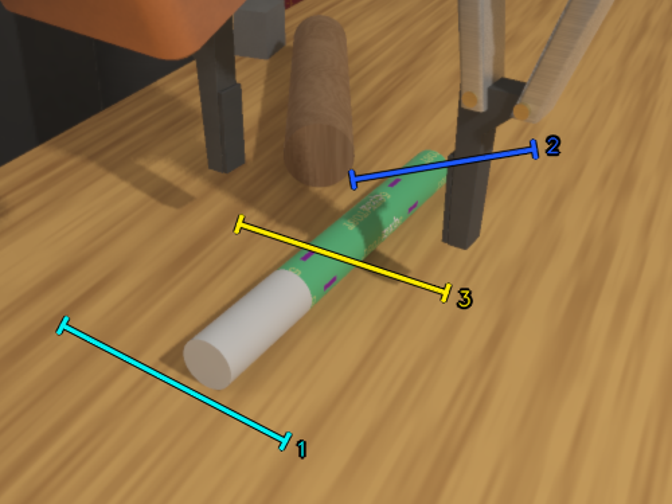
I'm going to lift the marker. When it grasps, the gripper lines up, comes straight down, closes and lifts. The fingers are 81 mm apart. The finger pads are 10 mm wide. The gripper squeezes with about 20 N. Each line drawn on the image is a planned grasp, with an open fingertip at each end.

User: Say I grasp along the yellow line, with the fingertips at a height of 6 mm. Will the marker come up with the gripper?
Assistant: Yes.
